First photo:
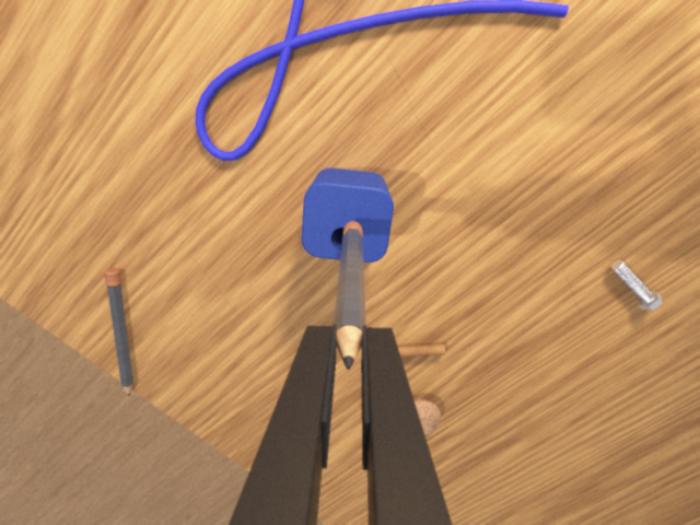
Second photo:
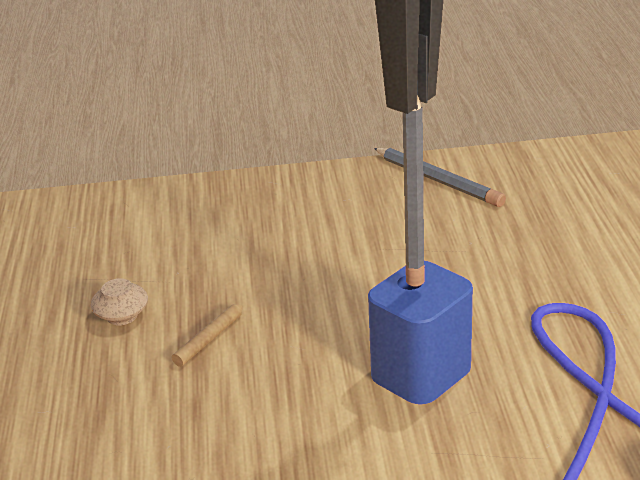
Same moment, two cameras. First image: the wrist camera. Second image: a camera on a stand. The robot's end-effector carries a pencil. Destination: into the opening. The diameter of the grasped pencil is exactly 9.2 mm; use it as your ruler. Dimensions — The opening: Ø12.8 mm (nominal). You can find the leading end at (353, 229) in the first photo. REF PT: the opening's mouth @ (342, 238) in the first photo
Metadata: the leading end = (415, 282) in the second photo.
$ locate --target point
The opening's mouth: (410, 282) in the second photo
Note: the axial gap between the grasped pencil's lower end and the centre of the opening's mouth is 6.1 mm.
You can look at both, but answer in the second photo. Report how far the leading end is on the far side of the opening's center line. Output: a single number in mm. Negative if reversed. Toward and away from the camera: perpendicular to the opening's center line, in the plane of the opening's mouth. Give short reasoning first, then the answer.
The second photo: leading end at (415, 282), opening at (410, 282)
The first photo: leading end at (353, 229), opening at (342, 238)
Let g be the gap along the axis, d the offset away from the second photo's camera, and s the offset to the right in the second photo
s ≈ 2.6 mm
In the second photo it looks 0.1 mm out along the axis: 0.81 g + 0.58 d = 0.1
In the first photo it looks 4.5 mm across the axis (right is positive): -0.75 d - 0.66 s = 4.5
Solving: g = 6.1 mm, d = -8.3 mm
=> -8.3
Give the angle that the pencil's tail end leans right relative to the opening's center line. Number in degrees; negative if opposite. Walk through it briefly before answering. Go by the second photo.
Leading end at (415, 282)
50 mm back along its center line: (413, 196)
If it were straight, that would be at (414, 196)
The difference has a component of 0.4 px left
At about 2.12 px/mm, that's 0.4 / 2.12 = 0.2 mm
Its tail end leans asin(0.2 / 50) = 0° that way
=> 0
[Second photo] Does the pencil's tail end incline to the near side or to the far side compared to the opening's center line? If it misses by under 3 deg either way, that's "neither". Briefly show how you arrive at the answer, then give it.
If it were straight, the pencil would be seen about 54° from end-on
It's seen about 54° from end-on
Its tail end leans 54 - 54 = 0°
=> neither
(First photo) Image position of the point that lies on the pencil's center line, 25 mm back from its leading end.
(352, 246)
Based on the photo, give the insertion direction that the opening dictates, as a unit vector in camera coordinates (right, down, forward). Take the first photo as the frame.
[0.02, -0.37, 0.93]
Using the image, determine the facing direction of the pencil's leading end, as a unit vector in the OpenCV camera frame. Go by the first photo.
[0.02, -0.38, 0.93]
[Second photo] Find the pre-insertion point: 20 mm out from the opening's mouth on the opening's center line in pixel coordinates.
(409, 249)
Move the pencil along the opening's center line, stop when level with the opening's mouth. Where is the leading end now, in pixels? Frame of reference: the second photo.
(415, 292)
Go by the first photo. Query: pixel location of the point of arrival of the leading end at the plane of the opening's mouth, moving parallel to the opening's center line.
(353, 226)
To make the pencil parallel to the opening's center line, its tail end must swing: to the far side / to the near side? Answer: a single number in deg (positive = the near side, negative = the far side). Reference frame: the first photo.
0
